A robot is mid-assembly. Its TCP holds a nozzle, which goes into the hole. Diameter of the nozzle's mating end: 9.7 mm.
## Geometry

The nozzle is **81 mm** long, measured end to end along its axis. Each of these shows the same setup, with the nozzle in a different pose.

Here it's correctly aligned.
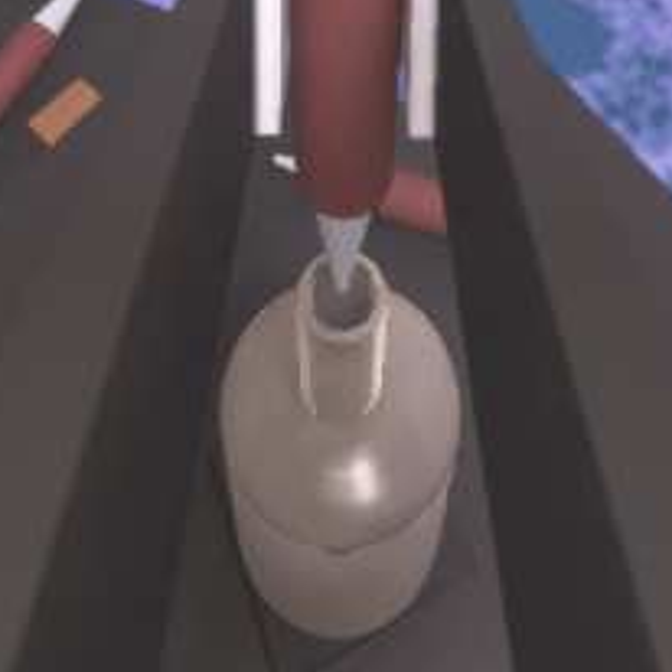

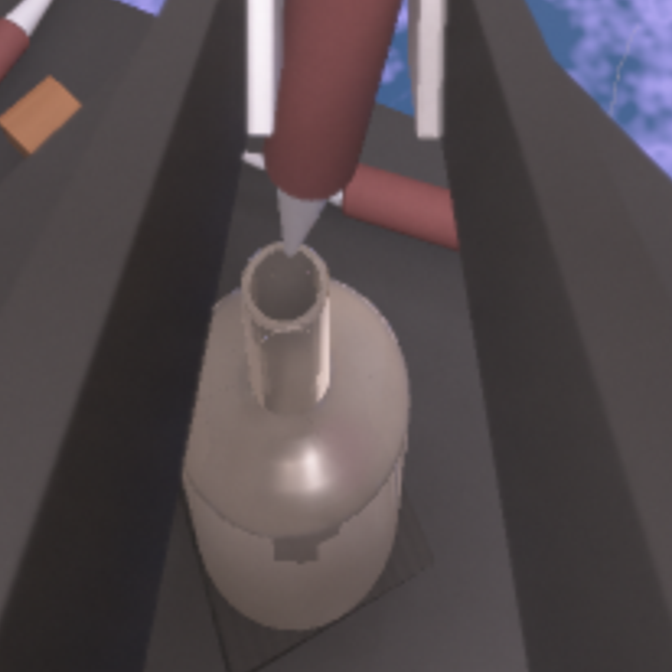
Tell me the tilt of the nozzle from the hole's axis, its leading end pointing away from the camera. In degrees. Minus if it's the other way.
5

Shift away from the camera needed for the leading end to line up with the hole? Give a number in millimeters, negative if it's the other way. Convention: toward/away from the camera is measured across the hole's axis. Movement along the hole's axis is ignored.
-3.5

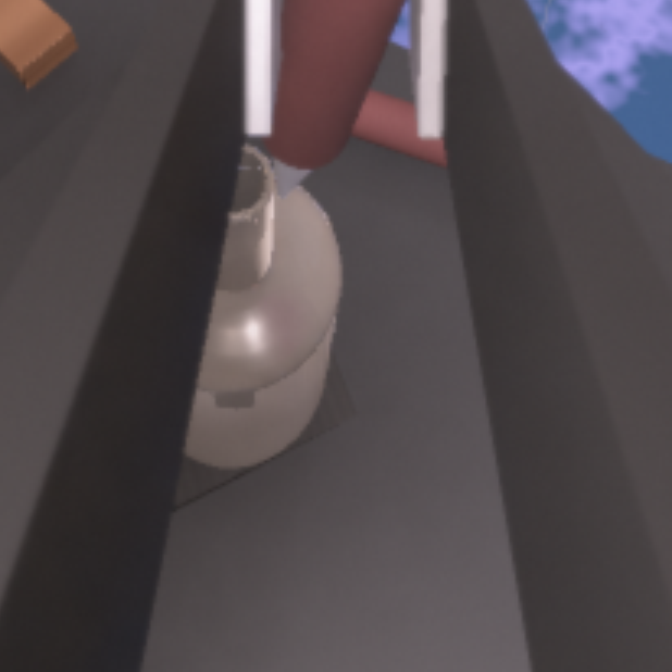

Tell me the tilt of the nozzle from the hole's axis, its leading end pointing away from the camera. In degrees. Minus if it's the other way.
7

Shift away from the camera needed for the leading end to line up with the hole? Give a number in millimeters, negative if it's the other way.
5.7

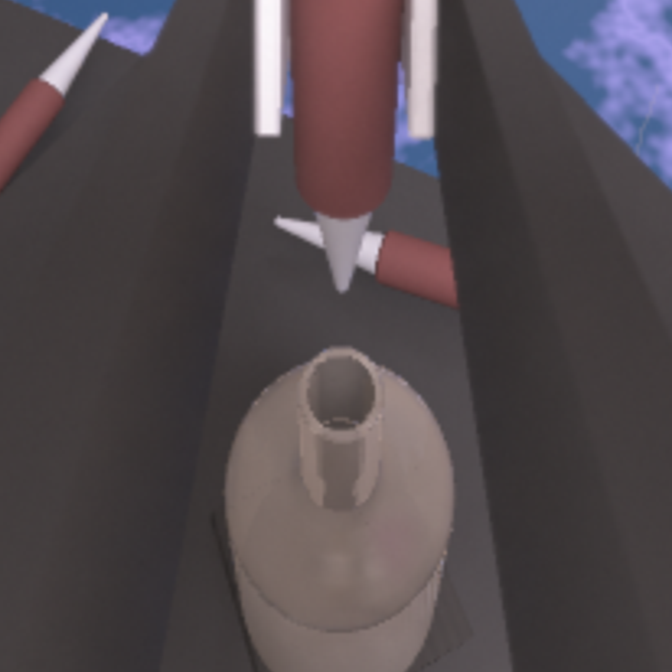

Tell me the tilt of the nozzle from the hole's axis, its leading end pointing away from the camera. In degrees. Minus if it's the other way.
0

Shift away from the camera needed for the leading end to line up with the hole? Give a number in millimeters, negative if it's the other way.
-5.6

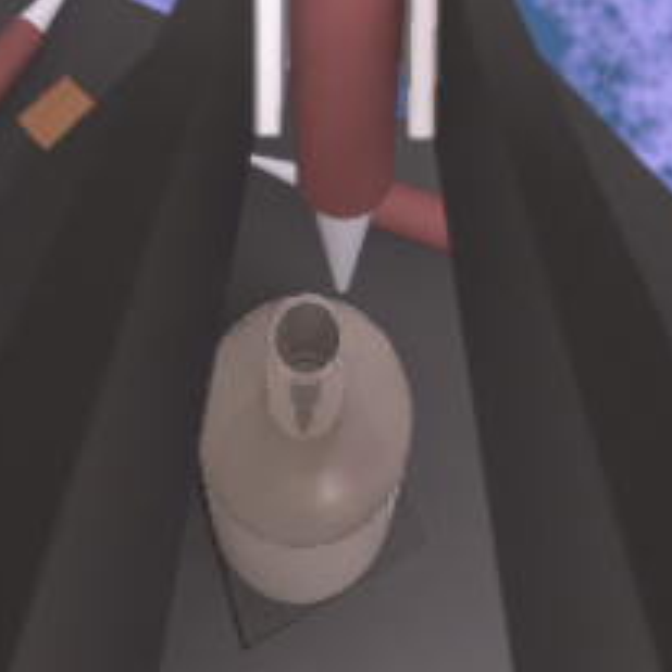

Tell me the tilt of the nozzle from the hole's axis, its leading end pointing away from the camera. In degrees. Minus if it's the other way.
-4

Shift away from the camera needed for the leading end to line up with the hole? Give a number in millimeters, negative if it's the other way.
1.2
